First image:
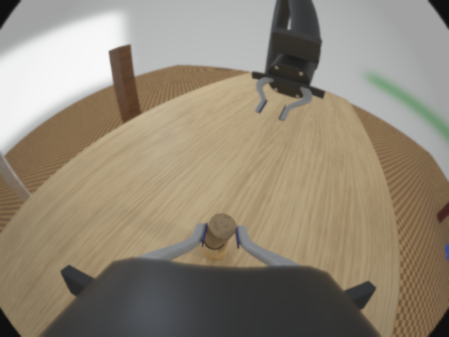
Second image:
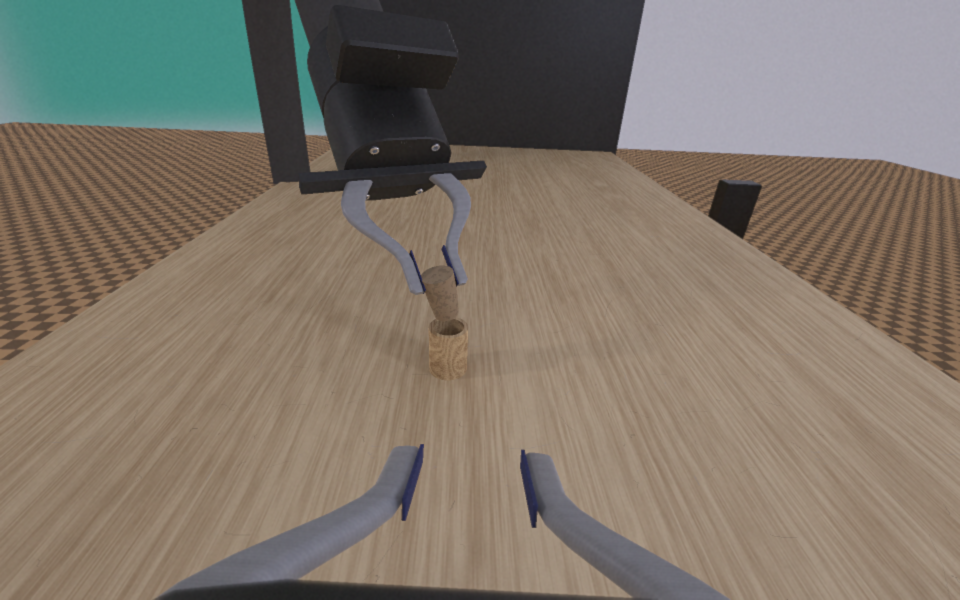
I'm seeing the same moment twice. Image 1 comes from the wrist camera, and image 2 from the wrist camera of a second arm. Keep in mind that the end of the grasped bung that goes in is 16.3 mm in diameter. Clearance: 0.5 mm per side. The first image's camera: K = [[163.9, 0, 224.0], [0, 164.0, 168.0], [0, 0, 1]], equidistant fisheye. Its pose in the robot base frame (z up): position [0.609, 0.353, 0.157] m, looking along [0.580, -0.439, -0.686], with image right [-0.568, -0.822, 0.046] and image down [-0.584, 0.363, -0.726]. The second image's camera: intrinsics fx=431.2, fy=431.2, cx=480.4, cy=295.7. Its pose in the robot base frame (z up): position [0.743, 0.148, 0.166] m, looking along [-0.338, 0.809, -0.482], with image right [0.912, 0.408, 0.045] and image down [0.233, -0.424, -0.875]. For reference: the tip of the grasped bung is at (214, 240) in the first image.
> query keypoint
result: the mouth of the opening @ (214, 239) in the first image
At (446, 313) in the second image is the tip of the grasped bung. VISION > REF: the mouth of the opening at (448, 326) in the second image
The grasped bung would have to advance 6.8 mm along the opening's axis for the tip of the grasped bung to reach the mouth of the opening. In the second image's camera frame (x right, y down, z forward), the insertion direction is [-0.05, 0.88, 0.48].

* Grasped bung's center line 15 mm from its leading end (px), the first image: (218, 232)
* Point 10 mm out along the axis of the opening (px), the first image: (214, 234)
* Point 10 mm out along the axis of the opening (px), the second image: (448, 311)
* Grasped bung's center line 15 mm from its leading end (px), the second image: (441, 291)
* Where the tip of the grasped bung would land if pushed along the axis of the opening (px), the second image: (446, 324)
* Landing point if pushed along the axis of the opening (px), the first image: (214, 243)
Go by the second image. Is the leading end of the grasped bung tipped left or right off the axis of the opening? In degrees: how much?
11° right
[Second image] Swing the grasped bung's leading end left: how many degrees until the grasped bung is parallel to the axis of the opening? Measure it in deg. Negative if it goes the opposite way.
11
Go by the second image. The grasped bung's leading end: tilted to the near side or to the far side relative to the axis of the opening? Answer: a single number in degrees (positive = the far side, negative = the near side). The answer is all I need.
6
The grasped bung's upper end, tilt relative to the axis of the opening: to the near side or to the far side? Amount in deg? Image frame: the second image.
6° to the near side
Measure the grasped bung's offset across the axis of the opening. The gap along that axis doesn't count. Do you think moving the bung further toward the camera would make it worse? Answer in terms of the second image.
No
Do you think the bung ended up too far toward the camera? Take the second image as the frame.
No
